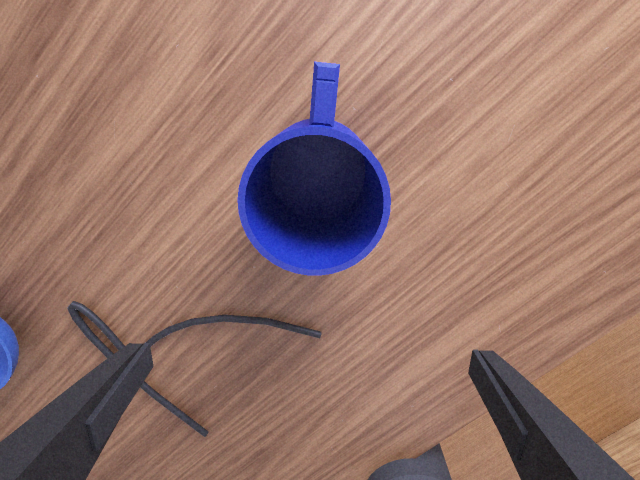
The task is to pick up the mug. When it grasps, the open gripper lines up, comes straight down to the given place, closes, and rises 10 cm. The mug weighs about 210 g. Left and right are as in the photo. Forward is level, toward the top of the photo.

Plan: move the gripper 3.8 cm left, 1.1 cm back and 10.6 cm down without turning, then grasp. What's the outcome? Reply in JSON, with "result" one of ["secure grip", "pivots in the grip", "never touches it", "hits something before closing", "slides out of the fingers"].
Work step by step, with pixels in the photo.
Open fingertips: (169, 251) and (332, 254)
Their height above the table: 7.2 cm
Way in: a finger hits the mug at (333, 266).
Answer: {"result": "hits something before closing"}
